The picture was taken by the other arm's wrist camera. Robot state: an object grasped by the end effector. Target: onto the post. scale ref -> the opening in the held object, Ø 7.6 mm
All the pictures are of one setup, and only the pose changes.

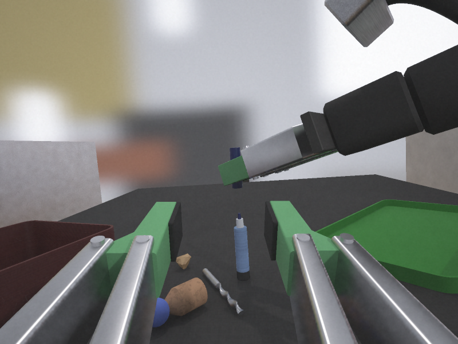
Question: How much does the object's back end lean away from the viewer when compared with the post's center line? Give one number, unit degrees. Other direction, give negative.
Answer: 0

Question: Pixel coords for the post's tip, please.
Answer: (239, 213)

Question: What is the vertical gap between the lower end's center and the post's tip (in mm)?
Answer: 23.6

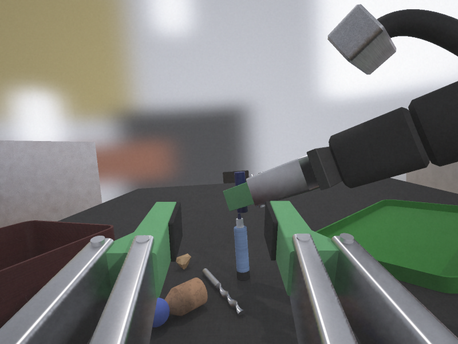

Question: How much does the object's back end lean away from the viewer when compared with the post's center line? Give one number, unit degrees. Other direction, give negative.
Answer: 0

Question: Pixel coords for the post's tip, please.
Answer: (239, 213)

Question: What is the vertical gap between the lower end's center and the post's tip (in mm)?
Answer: 1.6

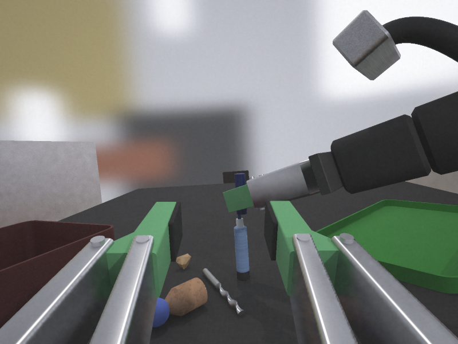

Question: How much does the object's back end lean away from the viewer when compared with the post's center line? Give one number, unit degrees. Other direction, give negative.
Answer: 1

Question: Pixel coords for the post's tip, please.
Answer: (239, 213)

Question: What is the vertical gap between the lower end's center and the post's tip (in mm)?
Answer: 0.2

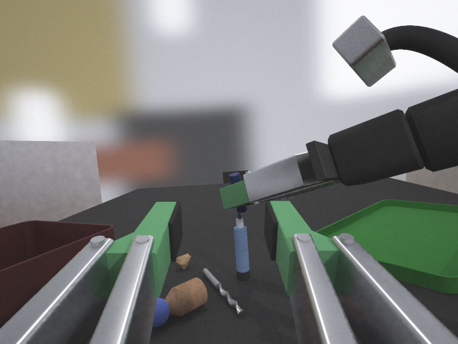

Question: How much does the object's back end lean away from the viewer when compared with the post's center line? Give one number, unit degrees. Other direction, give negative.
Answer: -12

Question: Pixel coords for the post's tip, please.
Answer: (239, 213)

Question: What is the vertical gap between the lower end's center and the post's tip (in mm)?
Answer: 1.3

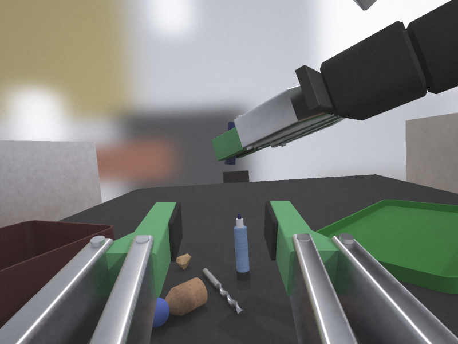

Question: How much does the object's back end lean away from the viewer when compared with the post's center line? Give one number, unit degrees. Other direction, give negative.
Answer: 2

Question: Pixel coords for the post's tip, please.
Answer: (239, 213)

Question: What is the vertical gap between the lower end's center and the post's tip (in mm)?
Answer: 45.5

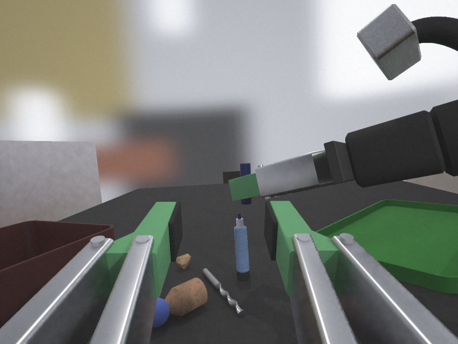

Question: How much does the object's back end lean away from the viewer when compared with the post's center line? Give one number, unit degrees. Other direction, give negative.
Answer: 1

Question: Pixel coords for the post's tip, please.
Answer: (239, 213)

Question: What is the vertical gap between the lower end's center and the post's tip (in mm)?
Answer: 9.2

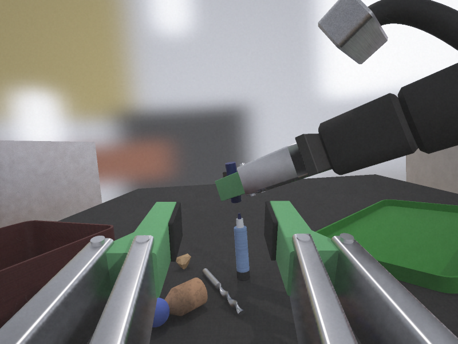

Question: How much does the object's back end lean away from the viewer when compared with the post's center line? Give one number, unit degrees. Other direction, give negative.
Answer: -7

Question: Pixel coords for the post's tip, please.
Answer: (239, 213)

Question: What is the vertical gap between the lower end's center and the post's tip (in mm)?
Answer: 10.8

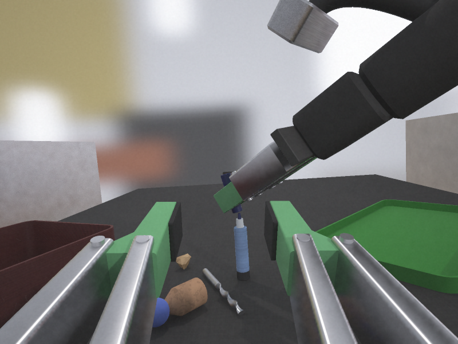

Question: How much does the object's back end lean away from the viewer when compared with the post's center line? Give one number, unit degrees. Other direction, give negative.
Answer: 4

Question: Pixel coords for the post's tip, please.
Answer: (239, 213)

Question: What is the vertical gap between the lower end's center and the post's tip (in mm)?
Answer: 1.3
